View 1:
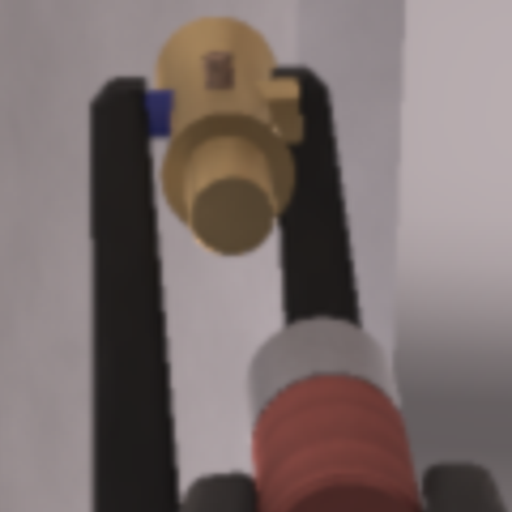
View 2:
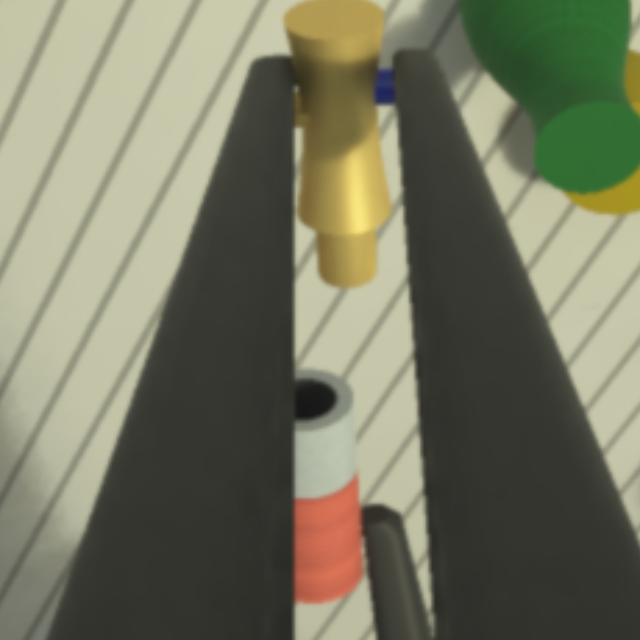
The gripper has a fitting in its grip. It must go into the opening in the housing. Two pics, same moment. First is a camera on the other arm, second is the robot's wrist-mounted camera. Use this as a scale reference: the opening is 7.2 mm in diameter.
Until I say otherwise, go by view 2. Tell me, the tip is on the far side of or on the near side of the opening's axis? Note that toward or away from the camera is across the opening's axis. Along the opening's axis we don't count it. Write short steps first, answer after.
View 2: tip at (347, 272), opening at (303, 399)
View 1: tip at (232, 216), opening at (319, 387)
Let g be the gap along the axis, d the offset away from view 2's camera, and s the offset to the right in view 2
s ≈ 5.5 mm
In view 2 it looks 12.8 mm out along the axis: 0.79 g + 0.61 d - 0.01 s = 12.8
In view 1 it looks 12.9 mm out along the axis: 0.43 g + 0.89 d + 0.12 s = 12.9
Solving: g = 9.0 mm, d = 9.4 mm
Final answer: Far side

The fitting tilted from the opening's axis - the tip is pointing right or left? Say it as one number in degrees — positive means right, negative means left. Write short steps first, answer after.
Tip at (347, 272)
20 mm back along its center line: (338, 104)
If it were straight, that would be at (338, 104)
The difference has a component of 0.0 px left
At about 10.11 px/mm, that's 0.0 / 10.11 = 0.0 mm
Its tail end leans asin(0.0 / 20) = 0° that way
Final answer: 0

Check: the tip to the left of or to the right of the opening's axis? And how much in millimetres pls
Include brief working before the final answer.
Tip at (347, 272), opening at (303, 399)
Gap along the axis ≈ 9.1 mm
Pushed straight in, it lands at (351, 343)
Its miss has a component of 52.0 px right
Scale that way ≈ 9.52 px/mm
Offset = 52.0 / 9.52 = 5.5 mm
Final answer: 5.5 mm right
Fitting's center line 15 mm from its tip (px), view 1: (223, 141)
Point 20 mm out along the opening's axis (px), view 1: (301, 275)
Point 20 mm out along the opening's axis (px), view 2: (291, 236)
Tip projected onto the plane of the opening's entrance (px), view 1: (237, 267)
